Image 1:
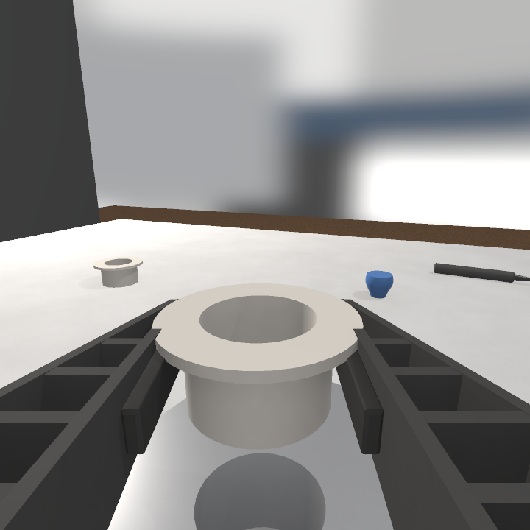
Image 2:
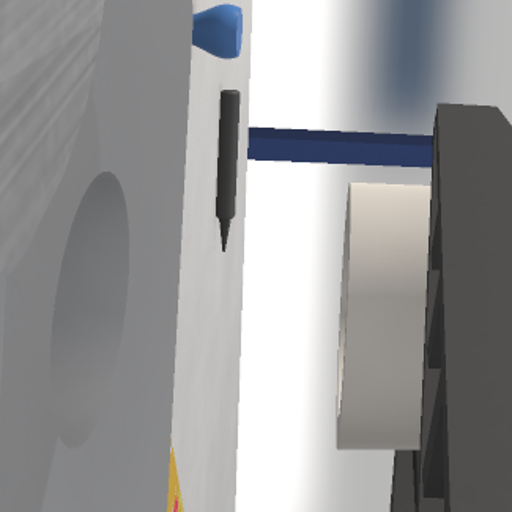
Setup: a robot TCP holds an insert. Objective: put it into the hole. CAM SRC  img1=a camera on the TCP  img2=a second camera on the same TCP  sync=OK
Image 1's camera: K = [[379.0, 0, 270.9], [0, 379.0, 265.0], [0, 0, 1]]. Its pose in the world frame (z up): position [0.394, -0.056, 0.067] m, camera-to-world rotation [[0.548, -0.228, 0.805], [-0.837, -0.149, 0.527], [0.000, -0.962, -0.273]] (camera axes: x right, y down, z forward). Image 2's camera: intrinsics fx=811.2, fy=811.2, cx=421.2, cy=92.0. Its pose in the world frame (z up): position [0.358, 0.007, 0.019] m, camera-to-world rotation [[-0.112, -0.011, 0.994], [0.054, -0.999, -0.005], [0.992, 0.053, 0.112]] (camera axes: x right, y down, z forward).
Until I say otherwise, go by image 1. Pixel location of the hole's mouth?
x=260, y=501
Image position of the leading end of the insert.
x=259, y=397
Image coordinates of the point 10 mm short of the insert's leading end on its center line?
x=258, y=351
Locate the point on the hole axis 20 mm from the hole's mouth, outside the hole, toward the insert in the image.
x=259, y=423
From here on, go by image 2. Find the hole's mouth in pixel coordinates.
x=96, y=304
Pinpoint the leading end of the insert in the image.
x=343, y=310
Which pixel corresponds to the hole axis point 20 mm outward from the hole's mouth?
x=287, y=308
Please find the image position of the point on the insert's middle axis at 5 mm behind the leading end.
x=388, y=311
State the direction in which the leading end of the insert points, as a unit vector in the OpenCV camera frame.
[-0.99, -0.05, -0.11]
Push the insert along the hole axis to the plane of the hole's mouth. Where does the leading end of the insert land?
x=95, y=304
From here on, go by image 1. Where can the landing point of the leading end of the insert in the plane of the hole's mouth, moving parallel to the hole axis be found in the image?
x=260, y=501
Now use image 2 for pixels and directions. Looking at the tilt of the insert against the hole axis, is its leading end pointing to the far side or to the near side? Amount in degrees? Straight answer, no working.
0°
